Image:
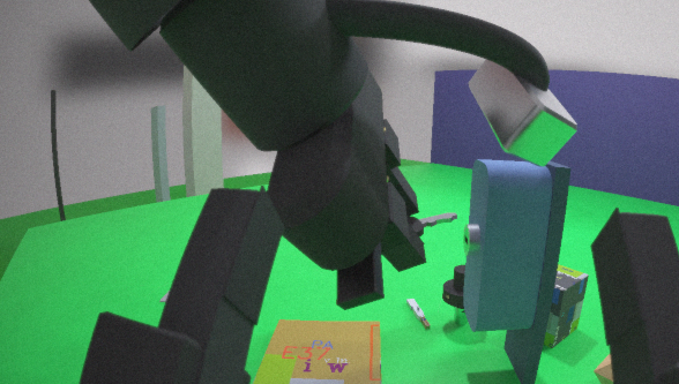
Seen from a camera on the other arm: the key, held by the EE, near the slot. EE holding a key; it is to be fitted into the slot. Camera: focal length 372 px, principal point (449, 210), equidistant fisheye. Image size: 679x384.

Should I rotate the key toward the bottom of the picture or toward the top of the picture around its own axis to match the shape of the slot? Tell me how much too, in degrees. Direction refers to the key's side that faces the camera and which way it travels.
Unclear from this view: somewhere between 35° up and 5° down. A closer look or another angle would help.
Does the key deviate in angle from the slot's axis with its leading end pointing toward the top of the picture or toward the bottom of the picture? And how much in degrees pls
Up, 13°
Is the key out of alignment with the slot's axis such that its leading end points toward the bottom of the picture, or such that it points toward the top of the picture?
Up
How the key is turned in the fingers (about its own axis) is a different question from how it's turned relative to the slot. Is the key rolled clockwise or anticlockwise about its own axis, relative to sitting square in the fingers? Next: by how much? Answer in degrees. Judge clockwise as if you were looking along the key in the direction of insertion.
Can't tell exactly from this view: somewhere between 8° clockwise and 32° anticlockwise. I'd look again from closer, or from another side.
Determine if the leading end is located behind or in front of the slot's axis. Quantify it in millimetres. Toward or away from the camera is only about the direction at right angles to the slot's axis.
Can't tell exactly from this view: somewhere between 12.0 mm in front and 2.0 mm behind. I'd look again from closer, or from another side.
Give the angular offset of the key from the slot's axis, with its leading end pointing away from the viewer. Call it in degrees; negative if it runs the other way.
12
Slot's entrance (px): (466, 239)
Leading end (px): (456, 215)
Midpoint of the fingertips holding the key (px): (409, 232)
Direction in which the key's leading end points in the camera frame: [0.91, -0.21, 0.36]
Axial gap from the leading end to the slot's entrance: 5.9 mm
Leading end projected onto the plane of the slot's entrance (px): (466, 216)
